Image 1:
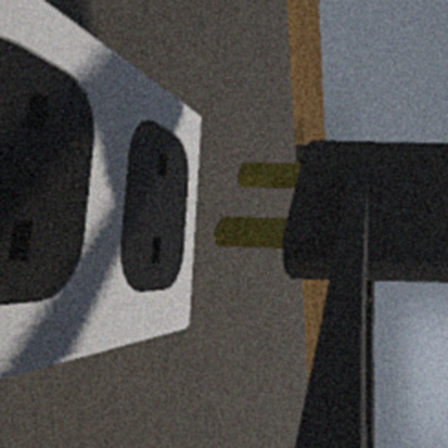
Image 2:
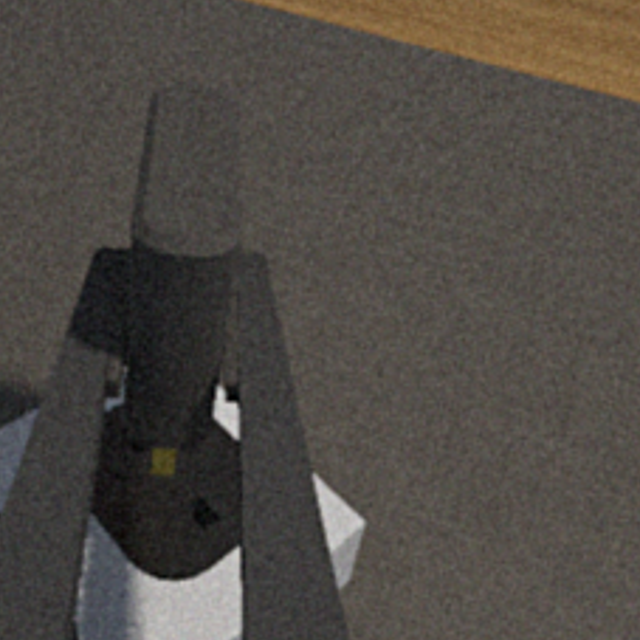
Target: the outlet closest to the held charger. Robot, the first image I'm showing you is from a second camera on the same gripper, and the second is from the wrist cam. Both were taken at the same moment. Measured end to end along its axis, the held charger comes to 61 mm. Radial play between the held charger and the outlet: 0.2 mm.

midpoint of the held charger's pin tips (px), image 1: (229, 200)
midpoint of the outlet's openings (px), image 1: (159, 206)
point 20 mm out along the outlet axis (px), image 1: (235, 204)
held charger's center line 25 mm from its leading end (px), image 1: (326, 203)
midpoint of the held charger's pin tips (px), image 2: (166, 412)
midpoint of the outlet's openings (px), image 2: (167, 474)
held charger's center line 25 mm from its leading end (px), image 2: (175, 321)
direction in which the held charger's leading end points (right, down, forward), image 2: [-0.09, 0.79, 0.60]
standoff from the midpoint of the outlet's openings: 18.1 mm
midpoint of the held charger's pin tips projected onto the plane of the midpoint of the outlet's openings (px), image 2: (166, 468)
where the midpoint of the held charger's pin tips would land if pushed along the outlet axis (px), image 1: (161, 202)
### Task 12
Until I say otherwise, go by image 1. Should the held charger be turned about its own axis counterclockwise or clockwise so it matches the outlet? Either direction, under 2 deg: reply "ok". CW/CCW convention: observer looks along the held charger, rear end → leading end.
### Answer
counterclockwise
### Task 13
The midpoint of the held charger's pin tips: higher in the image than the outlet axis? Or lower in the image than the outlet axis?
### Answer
higher
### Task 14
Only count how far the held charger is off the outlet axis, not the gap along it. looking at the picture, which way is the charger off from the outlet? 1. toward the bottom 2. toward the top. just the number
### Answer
2
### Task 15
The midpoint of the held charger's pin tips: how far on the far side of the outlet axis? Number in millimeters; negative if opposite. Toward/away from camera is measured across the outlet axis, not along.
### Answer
+0.8
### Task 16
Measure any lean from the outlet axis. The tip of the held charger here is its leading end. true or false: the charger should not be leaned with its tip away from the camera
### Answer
false
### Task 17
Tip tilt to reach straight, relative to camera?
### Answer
2° away from the camera.
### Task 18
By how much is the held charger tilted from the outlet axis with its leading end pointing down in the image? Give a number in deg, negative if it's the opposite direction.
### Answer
-3
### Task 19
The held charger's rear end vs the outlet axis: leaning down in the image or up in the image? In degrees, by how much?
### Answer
3 deg down
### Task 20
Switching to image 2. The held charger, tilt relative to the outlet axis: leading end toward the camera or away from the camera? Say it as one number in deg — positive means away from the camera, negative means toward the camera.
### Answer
+1
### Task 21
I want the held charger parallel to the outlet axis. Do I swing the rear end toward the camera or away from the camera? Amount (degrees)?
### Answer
1 deg away
